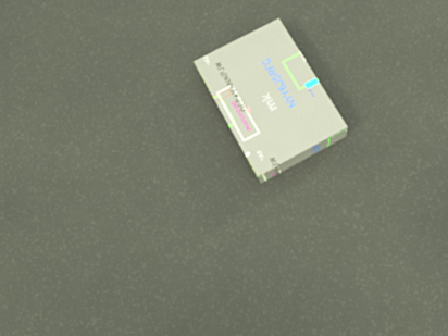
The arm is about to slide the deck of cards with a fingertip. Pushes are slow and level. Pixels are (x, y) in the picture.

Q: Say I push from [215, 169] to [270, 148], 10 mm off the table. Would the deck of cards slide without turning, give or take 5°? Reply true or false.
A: false
